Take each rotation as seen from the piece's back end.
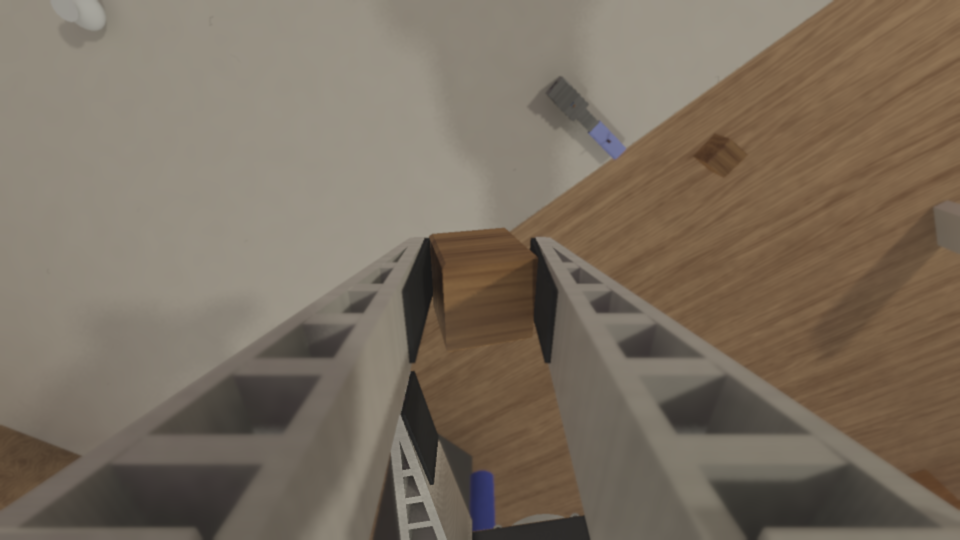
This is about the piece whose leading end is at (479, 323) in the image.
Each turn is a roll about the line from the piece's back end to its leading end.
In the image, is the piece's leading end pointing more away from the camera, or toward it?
away
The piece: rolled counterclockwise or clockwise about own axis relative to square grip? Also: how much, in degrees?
15° counterclockwise
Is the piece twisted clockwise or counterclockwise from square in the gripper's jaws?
counterclockwise
